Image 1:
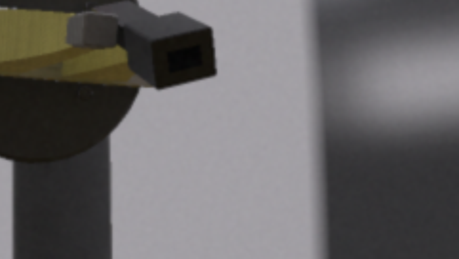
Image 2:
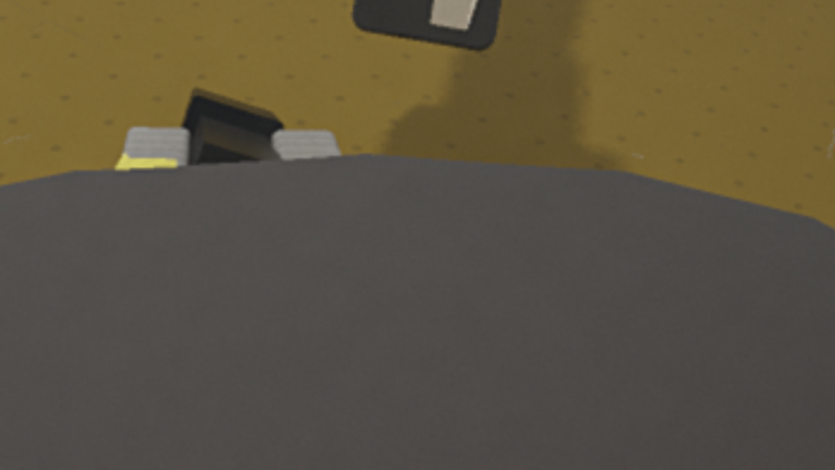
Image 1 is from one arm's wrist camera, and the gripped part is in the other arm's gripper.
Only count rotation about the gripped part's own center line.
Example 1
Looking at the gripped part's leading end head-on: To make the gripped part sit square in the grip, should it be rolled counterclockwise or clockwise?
Clockwise
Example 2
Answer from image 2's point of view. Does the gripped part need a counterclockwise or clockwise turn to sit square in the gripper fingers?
Counterclockwise
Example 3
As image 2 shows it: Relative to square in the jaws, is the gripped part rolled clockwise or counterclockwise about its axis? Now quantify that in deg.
Clockwise, 17 degrees
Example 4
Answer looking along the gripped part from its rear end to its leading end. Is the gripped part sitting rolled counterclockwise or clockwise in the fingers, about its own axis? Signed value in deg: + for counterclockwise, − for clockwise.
-17
